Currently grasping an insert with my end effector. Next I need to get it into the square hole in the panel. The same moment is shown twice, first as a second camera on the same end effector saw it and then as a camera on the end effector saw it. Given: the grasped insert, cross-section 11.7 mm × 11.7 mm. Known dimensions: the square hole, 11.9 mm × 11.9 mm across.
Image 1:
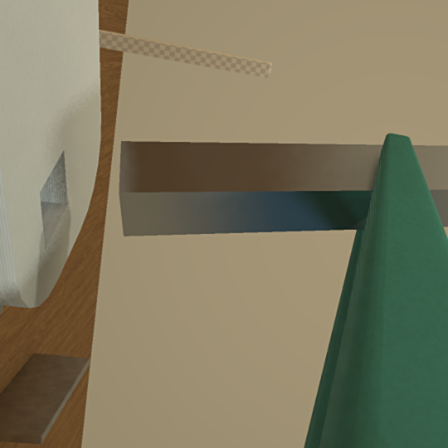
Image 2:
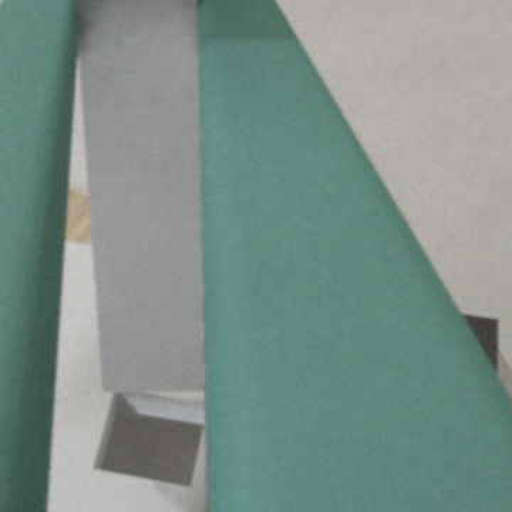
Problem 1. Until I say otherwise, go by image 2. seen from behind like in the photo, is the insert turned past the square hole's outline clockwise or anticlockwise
anticlockwise

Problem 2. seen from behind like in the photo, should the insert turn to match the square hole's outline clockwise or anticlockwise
clockwise

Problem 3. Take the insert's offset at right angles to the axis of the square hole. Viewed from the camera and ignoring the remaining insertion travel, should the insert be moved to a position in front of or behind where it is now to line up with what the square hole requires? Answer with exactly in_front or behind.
in_front

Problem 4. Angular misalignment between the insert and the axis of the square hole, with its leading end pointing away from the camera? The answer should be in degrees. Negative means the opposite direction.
-11
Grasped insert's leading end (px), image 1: x=122, y=189
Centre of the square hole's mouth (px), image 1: x=54, y=199
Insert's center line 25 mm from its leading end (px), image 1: x=268, y=187
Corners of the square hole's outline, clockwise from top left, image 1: x=64, y=149, x=67, y=204, x=45, y=249, x=39, y=192
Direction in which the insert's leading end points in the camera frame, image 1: [-0.95, 0.02, -0.32]
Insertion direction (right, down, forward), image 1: [-0.97, -0.14, -0.21]
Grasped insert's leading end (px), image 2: x=153, y=357
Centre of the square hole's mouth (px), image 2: x=151, y=435
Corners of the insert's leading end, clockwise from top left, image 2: x=107, y=325, x=202, y=324, x=203, y=391, x=102, y=392
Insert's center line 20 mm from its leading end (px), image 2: x=148, y=221
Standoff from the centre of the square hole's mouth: 10 mm
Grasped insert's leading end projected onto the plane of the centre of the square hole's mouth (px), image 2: x=155, y=404
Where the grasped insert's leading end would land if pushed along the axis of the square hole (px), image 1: x=63, y=180

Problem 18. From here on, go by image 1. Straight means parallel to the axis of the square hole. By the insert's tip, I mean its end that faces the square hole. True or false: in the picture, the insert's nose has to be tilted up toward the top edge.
True

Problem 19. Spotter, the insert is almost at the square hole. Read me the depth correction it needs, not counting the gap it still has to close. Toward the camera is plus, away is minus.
+3 mm
